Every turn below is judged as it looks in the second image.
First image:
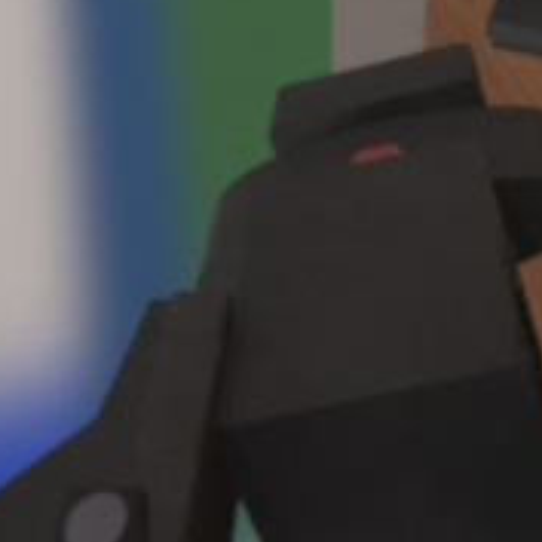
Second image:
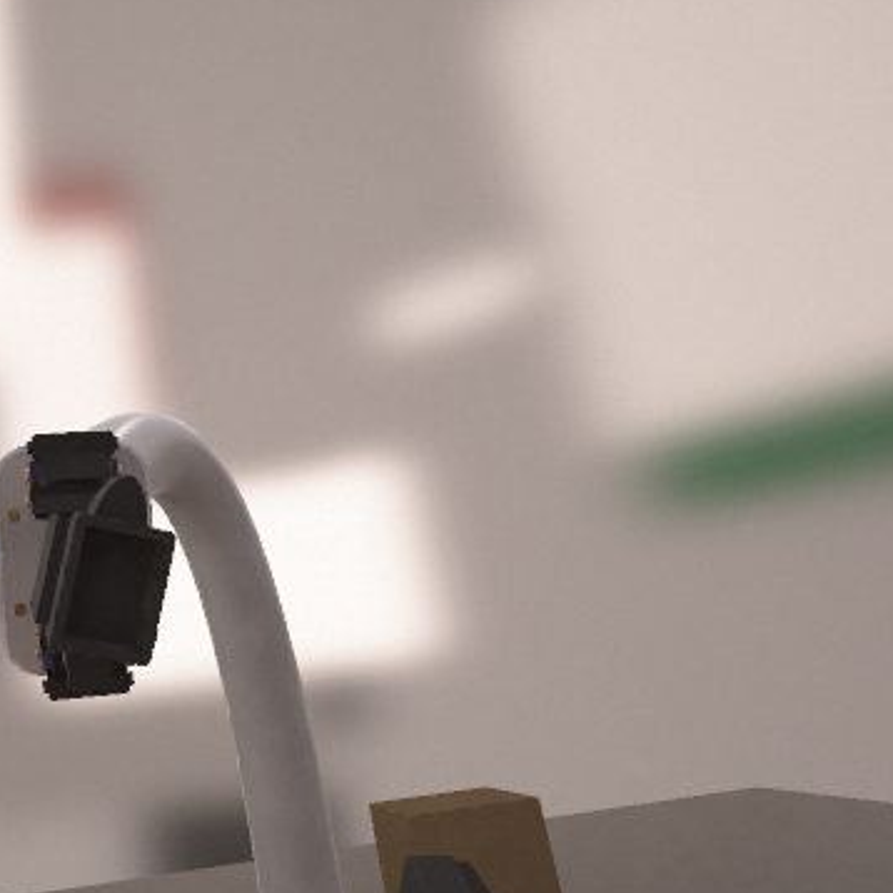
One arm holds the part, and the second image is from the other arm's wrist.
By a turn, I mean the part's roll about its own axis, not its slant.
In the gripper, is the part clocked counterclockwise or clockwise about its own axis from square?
Clockwise
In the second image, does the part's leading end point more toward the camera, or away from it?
Toward
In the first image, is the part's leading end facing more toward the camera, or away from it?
Away
